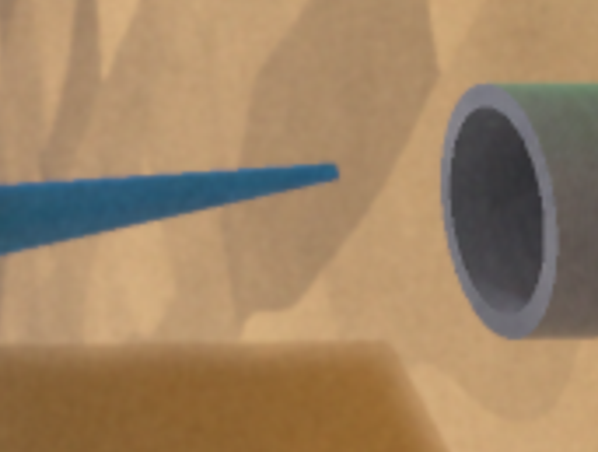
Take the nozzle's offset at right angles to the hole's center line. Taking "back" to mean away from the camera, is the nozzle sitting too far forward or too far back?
too far back
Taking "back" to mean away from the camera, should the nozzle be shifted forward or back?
forward
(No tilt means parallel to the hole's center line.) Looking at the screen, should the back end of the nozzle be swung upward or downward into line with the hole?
upward
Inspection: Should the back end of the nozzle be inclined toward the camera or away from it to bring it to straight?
The back end should be inclined 4.8° toward the camera.
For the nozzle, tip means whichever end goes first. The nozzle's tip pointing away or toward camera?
toward
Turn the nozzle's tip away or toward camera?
away
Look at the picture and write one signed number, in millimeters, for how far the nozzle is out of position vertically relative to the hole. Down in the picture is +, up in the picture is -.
-3 mm
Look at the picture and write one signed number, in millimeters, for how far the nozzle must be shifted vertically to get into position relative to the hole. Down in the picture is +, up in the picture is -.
+3 mm
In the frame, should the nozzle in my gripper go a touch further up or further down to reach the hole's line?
down
